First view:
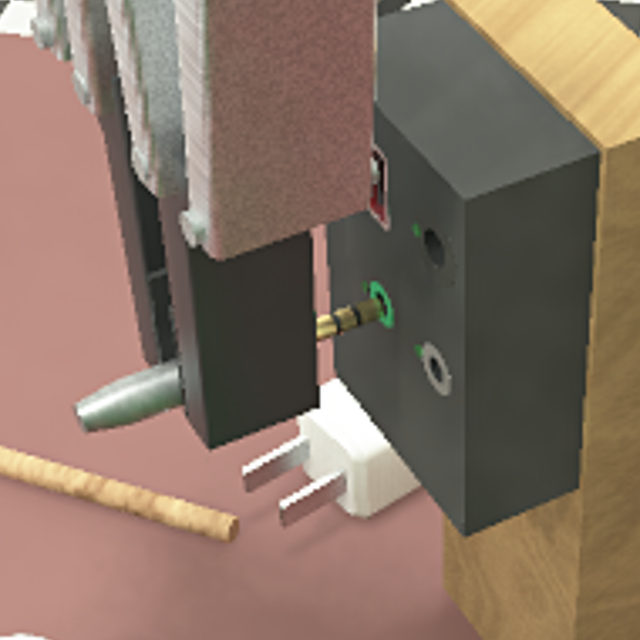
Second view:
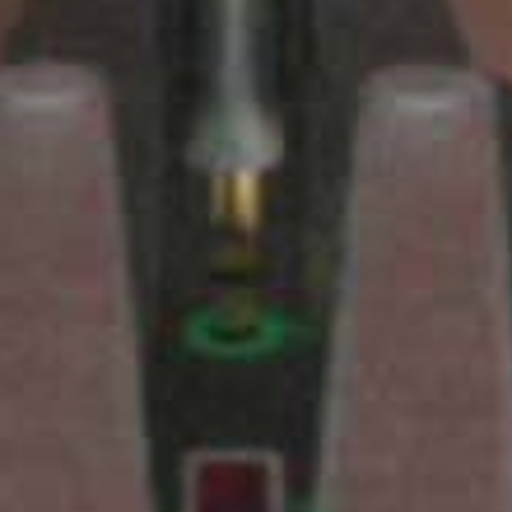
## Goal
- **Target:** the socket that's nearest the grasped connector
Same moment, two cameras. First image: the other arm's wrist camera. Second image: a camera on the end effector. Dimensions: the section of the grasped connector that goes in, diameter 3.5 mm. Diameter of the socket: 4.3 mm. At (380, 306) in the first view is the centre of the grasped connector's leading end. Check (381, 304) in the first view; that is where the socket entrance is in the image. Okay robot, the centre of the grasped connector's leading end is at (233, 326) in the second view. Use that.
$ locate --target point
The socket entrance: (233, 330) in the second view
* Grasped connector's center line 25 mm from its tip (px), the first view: (236, 360)
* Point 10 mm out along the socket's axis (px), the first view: (324, 325)
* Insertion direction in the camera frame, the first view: [0.85, -0.37, 0.37]
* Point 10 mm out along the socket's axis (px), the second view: (234, 206)
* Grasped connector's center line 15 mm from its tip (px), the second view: (234, 139)
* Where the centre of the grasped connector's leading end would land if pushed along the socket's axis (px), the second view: (233, 328)
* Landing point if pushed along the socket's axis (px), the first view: (381, 306)
